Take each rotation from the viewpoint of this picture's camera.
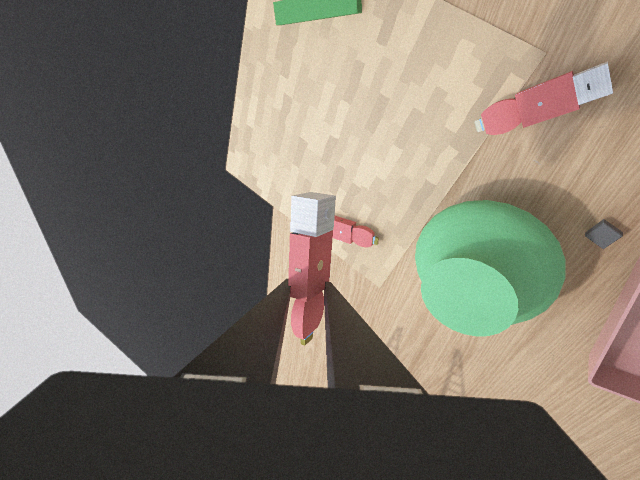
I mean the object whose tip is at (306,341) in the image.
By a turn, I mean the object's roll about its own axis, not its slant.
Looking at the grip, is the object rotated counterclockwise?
No

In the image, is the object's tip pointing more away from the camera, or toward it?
Away

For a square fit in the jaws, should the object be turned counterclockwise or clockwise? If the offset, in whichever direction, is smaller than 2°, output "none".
Counterclockwise
